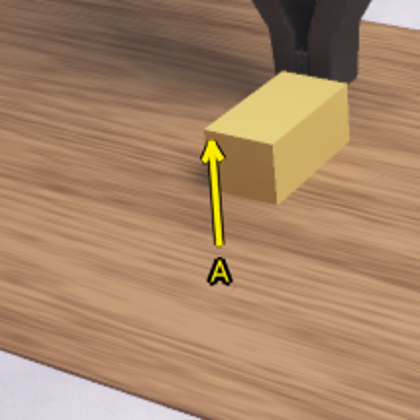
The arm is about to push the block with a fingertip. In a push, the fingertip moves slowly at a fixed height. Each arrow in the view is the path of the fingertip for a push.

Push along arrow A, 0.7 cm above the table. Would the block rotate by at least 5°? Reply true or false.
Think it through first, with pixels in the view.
The push goes from [219, 243] to [211, 143].
In the view, it goes mostly up.
The center of mass is at [280, 135]. Projected to the push's height, it's at [280, 146].
The push's line passes left of the center of mass.
Pushing up, left of the center of mass, turns it clockwise.
Answer: true
